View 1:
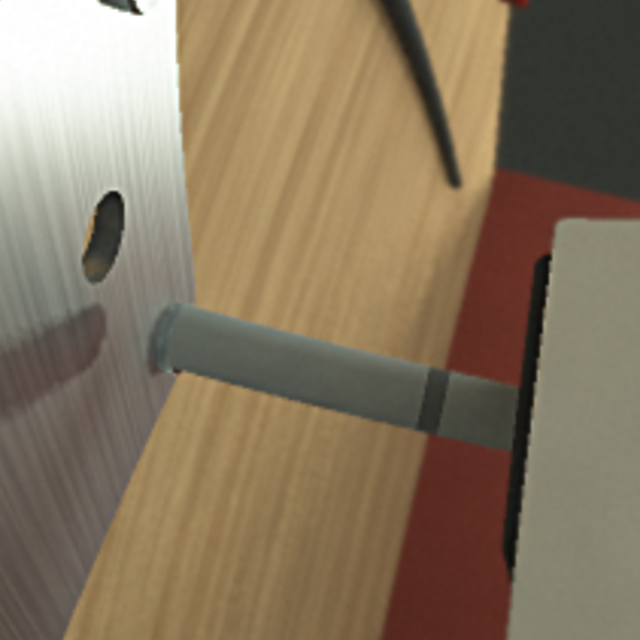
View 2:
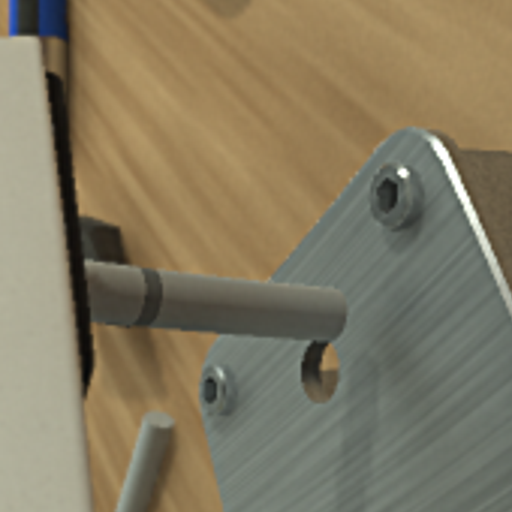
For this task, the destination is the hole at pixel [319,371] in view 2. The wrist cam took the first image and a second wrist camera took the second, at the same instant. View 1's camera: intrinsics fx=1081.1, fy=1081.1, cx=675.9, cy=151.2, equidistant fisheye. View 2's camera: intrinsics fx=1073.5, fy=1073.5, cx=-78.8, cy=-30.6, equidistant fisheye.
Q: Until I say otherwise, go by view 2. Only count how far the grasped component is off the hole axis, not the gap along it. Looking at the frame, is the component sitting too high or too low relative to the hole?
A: Too high
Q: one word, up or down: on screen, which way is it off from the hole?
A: up
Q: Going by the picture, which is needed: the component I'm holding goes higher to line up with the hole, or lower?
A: lower
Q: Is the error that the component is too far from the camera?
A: No
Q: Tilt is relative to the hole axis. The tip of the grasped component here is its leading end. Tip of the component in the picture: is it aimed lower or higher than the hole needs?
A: lower
